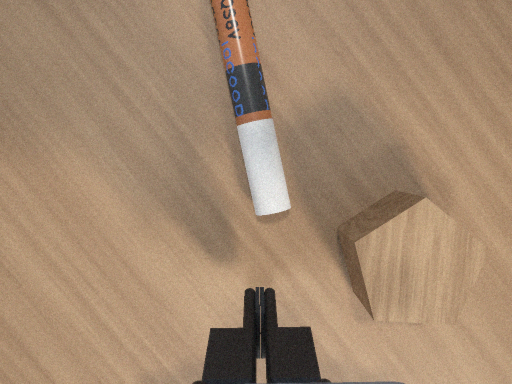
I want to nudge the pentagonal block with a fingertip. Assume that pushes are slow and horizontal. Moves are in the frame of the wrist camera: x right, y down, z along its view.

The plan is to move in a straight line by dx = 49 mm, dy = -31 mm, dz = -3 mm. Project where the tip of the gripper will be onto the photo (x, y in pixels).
(377, 236)

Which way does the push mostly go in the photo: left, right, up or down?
right

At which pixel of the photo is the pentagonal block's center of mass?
(403, 256)

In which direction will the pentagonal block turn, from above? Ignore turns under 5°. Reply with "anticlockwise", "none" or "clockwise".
clockwise

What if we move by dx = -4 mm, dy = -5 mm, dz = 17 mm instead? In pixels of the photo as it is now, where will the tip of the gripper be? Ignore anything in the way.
(250, 286)

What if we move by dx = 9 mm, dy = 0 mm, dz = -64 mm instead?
(296, 381)
